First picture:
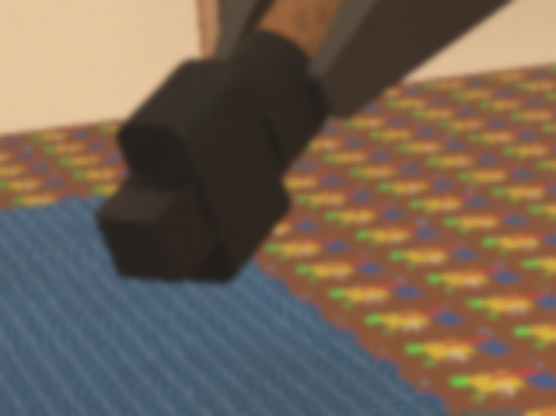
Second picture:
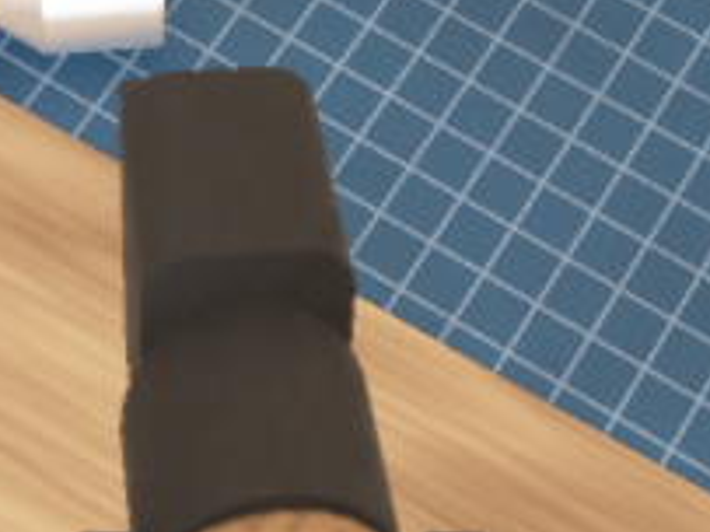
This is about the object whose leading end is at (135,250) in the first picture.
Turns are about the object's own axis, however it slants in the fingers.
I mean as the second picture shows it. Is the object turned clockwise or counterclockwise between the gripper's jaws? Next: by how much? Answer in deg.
clockwise, 0.5 deg
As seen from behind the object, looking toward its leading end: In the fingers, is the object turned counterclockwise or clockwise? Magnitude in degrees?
clockwise, 0.5 deg
